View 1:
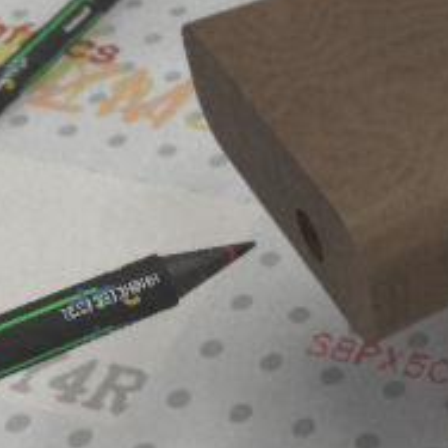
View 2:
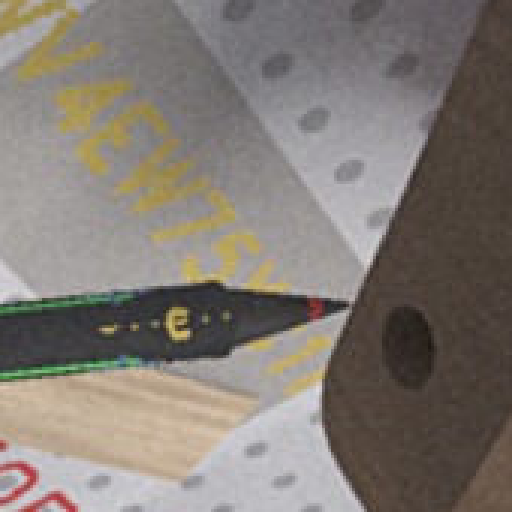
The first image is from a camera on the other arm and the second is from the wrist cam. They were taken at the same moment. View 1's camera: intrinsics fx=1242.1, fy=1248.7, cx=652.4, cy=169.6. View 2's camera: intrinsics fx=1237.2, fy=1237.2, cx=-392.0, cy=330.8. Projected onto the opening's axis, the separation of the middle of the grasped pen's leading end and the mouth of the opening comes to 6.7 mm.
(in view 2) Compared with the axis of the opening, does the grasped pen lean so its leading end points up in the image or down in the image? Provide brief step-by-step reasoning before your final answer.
Leading end at x=348, y=305
30 mm back along its center line: x=59, y=336
If it were straight, that would be at x=56, y=325
The difference has a component of 11.7 px down in the image
At about 9.6 px/mm, that's 11.7 / 9.6 = 1.2 mm
Its rear end leans asin(1.2 / 30) = 2° that way, so its leading end points up in the image
=> up
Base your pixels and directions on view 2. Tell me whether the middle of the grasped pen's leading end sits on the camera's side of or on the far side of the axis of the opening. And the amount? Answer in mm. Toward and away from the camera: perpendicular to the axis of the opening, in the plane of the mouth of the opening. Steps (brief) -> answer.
View 2: leading end at x=348, y=305, opening at x=407, y=347
View 1: leading end at x=255, y=243, opening at x=309, y=235
Let g be the gap along the axis, d the offset away from view 2's camera, and s the offset downward in view 2
s ≈ -4.8 mm
In view 2 it looks 4.7 mm out along the axis: 0.86 g + 0.51 d + 0.01 s = 4.7
In view 1 it looks -2.1 mm across the axis (down is positive): 1.0 d + 0.01 s = -2.1
Solving: g = 6.7 mm, d = -2.1 mm
=> camera's side, 2.1 mm
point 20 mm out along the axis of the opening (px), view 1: x=178, y=291
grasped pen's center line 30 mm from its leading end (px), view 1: x=49, y=326
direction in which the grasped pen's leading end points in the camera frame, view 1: [0.78, -0.35, 0.51]
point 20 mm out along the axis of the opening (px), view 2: x=214, y=360
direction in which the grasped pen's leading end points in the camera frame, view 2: [0.99, -0.11, -0.02]
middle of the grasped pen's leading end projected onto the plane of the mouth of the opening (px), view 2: x=415, y=300
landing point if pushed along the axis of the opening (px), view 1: x=297, y=225
